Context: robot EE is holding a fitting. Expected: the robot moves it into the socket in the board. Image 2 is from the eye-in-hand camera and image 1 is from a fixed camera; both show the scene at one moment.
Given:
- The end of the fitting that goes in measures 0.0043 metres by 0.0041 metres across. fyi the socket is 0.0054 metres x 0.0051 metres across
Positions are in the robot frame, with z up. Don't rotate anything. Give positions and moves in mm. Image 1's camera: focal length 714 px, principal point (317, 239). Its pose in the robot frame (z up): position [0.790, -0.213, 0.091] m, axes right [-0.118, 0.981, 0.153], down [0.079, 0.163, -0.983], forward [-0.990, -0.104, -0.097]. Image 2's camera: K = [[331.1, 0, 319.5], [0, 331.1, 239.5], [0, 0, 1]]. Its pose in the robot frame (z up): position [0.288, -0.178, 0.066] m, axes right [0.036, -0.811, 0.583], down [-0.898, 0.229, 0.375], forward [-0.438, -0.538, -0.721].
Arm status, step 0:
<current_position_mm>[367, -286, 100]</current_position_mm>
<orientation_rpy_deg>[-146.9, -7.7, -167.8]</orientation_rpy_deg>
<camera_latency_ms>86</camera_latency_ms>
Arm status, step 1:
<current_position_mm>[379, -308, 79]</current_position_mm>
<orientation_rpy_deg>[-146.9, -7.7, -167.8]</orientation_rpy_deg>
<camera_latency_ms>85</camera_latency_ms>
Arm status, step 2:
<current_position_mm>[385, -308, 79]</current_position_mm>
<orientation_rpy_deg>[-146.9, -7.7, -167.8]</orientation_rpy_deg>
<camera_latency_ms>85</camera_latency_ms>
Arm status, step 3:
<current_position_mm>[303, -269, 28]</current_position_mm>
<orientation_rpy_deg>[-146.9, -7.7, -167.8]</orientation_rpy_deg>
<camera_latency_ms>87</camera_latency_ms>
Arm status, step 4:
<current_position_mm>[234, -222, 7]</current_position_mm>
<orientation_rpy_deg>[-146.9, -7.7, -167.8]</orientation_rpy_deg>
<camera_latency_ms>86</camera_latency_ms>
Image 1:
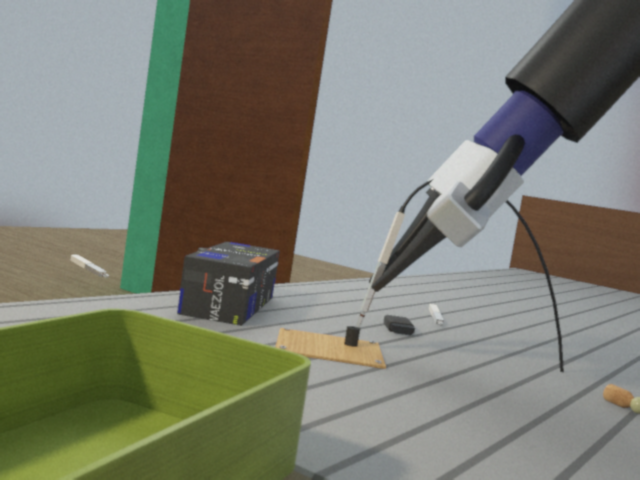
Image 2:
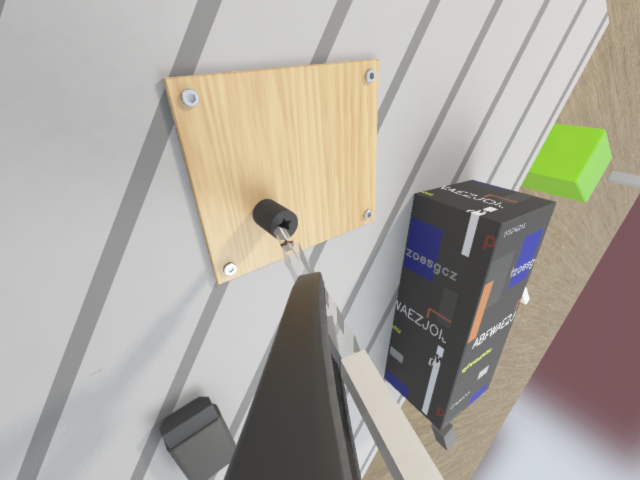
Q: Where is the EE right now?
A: [234, -222, 7]
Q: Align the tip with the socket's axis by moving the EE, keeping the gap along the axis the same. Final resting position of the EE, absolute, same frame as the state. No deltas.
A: [234, -225, 7]
